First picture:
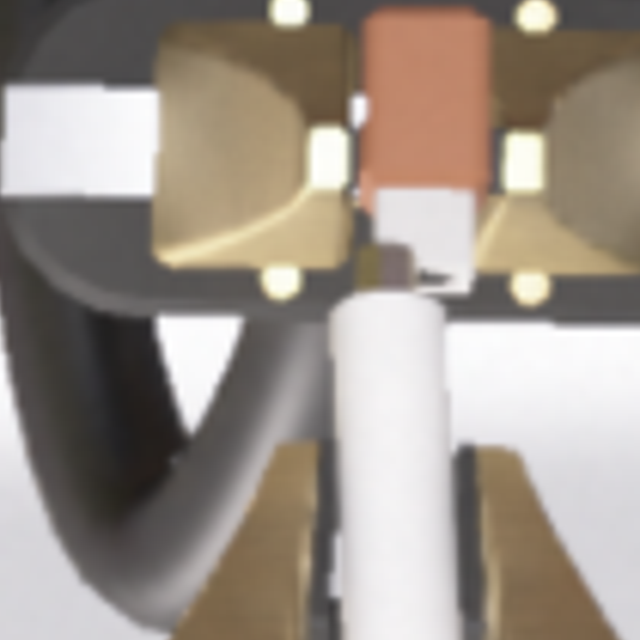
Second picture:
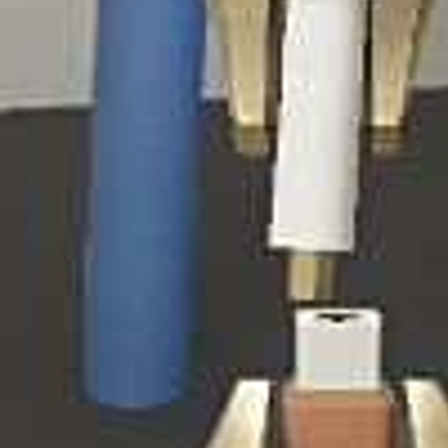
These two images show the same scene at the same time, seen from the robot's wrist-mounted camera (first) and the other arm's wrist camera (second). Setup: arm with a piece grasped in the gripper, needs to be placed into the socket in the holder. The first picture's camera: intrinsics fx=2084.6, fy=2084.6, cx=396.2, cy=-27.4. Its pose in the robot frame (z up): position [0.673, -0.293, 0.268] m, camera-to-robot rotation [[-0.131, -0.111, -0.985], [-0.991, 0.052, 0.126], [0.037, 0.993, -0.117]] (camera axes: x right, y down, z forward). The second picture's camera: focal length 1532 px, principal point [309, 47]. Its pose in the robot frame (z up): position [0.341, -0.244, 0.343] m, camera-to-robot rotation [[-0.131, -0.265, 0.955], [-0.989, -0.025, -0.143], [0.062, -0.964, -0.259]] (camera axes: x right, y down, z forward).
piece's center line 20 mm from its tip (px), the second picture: [319, 123]
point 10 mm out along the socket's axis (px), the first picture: [420, 392]

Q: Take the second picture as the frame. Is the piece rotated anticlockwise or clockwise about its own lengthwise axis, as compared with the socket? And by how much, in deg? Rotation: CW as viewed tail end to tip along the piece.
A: Hard to tell from this view: probably between 1° clockwise and 43° anticlockwise. I'd look again from closer, or from another side.
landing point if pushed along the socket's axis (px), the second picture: [308, 303]
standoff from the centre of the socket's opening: 0.5 mm
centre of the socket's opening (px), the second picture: [338, 317]

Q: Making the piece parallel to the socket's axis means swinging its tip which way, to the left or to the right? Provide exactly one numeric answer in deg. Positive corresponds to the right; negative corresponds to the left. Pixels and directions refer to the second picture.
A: 3
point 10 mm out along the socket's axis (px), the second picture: [338, 223]
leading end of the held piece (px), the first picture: [386, 251]
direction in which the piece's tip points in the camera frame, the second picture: [-0.06, 0.99, -0.14]

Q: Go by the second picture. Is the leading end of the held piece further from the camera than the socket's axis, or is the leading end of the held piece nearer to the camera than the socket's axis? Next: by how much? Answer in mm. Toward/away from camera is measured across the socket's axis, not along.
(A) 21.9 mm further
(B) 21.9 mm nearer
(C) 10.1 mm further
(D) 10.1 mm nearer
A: C
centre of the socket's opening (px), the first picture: [422, 278]
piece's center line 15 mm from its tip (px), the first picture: [393, 427]
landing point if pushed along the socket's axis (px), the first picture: [386, 246]
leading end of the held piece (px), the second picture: [308, 299]

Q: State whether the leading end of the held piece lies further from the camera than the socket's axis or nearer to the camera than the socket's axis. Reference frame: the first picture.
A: nearer

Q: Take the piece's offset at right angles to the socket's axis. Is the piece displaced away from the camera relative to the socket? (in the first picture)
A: No

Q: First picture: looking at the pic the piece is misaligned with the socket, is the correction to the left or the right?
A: to the right
